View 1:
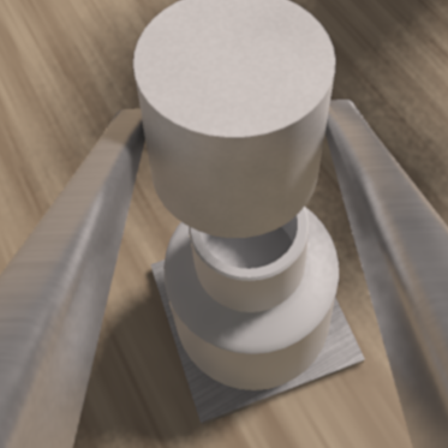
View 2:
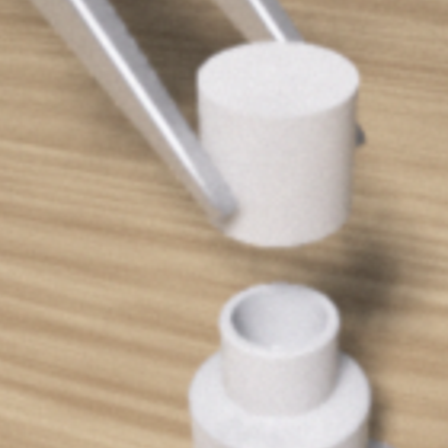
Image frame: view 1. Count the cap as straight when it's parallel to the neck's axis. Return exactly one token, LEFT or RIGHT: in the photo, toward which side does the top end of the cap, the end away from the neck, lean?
RIGHT

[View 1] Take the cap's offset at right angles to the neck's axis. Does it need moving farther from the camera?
Yes.

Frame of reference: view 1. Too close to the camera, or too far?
Too close.

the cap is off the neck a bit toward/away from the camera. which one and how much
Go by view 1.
toward, 2.3 mm

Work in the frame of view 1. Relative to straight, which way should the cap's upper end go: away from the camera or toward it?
Its upper end should go toward the camera.

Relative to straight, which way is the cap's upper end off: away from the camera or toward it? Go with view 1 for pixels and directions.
Its upper end is off away from the camera.

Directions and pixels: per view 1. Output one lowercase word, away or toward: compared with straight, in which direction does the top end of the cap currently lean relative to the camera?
away

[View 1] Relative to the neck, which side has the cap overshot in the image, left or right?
Left

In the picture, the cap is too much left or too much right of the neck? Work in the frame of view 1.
Too much left
